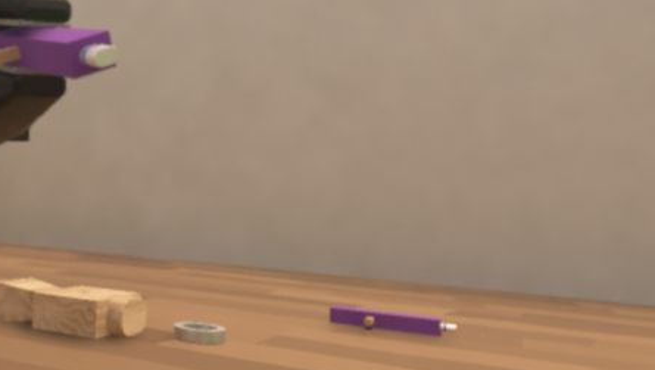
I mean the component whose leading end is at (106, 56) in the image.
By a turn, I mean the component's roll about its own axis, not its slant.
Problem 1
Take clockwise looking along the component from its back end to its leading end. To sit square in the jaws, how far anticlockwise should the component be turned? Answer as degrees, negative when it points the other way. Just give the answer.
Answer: 18
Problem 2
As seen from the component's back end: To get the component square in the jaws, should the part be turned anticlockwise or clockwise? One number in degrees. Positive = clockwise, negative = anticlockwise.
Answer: -18
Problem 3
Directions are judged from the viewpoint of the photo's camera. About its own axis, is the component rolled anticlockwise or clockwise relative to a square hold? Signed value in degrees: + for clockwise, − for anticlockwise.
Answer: -18
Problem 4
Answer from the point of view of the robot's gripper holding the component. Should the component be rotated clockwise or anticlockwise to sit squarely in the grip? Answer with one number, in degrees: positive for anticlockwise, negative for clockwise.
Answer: 18
